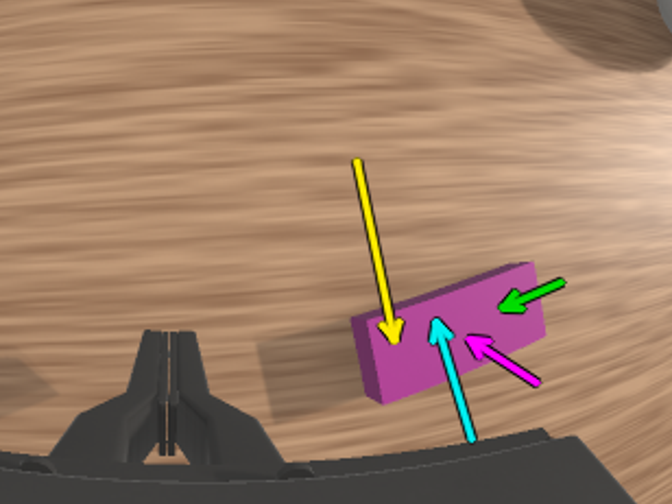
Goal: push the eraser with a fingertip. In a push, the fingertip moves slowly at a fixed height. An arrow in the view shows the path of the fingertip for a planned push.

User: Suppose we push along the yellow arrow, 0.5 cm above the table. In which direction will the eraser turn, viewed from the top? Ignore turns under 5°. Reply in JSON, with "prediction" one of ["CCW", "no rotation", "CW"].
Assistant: {"prediction": "CCW"}
